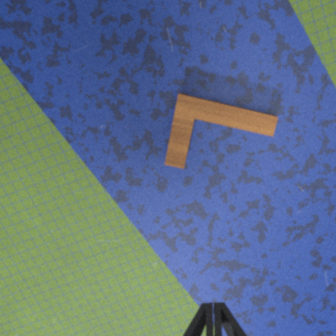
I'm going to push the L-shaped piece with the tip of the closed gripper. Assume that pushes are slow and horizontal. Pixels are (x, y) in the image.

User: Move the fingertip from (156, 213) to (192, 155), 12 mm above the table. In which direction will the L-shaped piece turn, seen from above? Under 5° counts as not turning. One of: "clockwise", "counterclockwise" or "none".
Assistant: none
